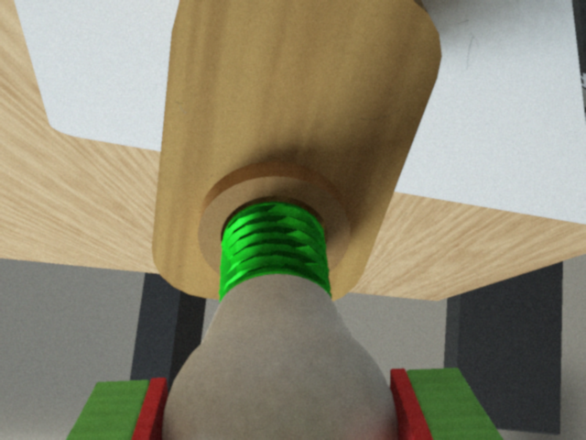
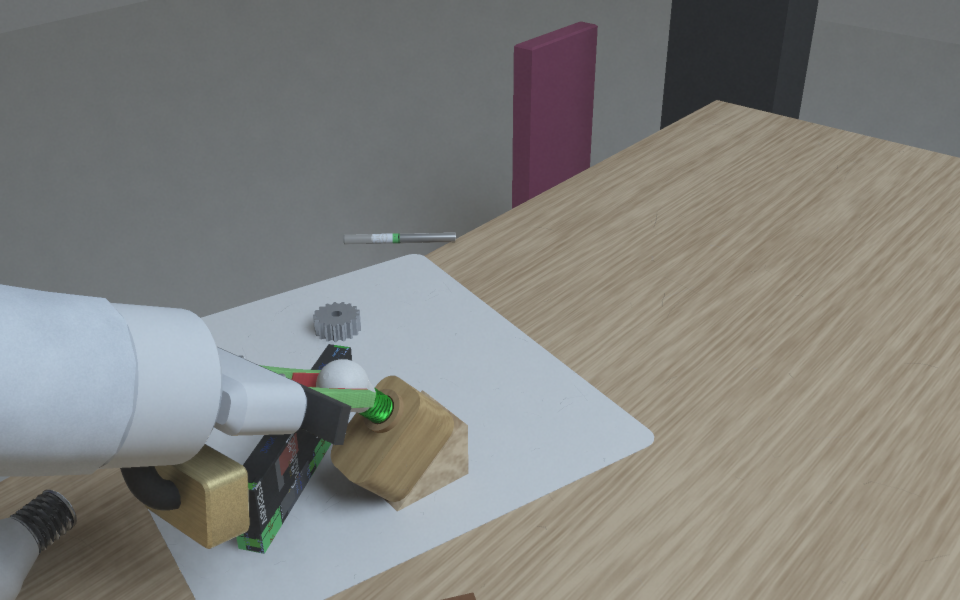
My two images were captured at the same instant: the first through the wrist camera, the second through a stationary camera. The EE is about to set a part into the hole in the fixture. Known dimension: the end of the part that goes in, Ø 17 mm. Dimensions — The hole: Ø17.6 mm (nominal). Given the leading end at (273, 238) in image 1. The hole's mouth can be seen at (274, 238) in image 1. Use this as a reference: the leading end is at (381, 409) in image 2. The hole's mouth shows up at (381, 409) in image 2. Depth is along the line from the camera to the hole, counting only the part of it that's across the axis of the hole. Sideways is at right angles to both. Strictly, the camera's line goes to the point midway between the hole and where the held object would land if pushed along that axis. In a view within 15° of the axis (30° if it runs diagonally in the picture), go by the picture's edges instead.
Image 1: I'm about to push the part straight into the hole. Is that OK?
Yes. It's lined up and straight, so slide it straight in.
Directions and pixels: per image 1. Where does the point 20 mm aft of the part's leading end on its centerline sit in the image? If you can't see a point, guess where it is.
(276, 332)
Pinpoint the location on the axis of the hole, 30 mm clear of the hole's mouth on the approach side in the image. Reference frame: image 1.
(279, 392)
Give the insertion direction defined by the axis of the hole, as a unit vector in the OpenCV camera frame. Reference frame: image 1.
[-0.04, -0.63, 0.77]
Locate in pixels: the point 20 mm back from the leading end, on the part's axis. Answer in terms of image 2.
(359, 396)
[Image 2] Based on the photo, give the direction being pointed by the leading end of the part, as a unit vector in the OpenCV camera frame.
[0.51, 0.45, 0.73]
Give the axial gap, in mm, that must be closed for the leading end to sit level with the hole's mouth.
0 mm
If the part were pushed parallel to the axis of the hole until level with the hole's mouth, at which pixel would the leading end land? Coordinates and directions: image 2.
(381, 409)
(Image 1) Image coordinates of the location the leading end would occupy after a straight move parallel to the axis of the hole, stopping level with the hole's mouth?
(273, 238)
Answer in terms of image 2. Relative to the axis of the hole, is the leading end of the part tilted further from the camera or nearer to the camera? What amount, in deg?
0 degrees
